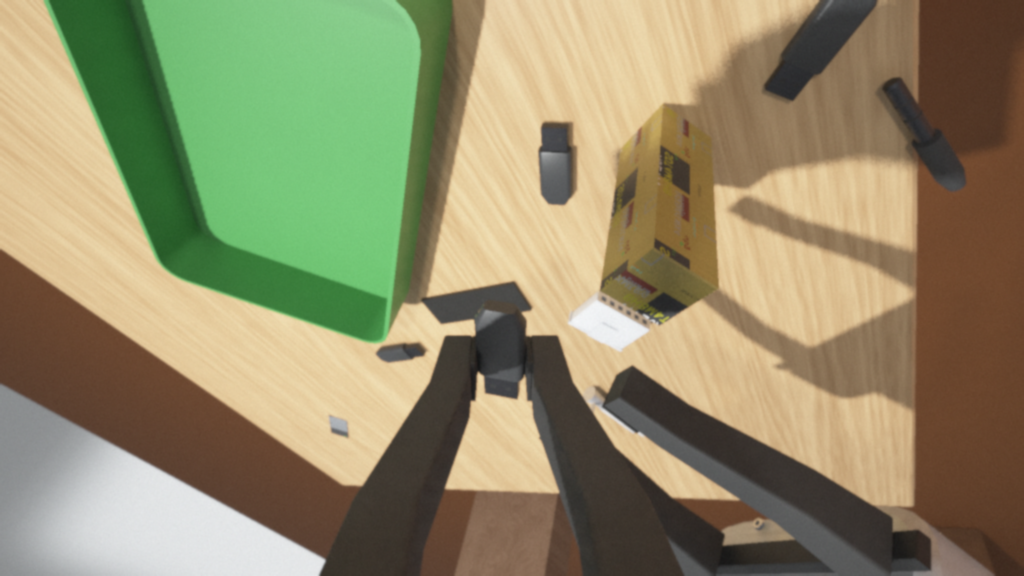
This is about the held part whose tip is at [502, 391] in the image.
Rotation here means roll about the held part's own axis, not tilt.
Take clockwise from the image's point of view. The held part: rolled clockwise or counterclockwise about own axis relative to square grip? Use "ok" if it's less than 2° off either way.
clockwise
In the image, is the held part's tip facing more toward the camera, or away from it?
away
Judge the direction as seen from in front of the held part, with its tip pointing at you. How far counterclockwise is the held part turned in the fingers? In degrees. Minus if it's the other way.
13
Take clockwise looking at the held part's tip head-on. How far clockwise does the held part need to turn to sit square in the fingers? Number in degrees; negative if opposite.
13
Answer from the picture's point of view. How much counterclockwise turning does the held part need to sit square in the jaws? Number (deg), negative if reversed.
13
